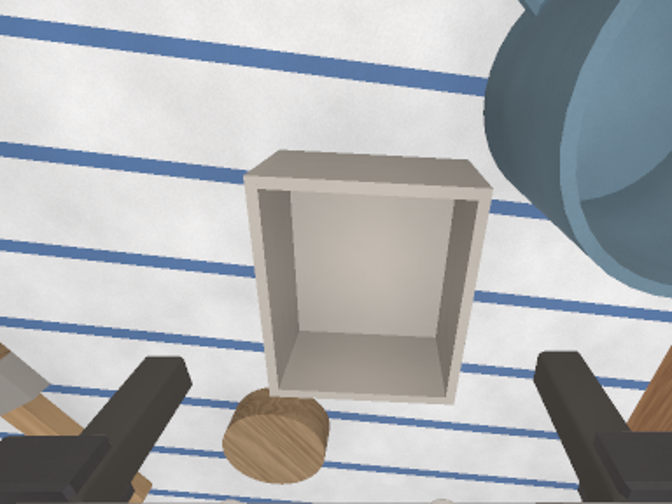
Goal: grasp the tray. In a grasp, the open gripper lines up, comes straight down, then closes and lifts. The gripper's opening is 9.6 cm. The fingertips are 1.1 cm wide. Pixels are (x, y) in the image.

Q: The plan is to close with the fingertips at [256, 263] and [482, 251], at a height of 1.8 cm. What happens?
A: It's held firmly, and lifts cleanly.
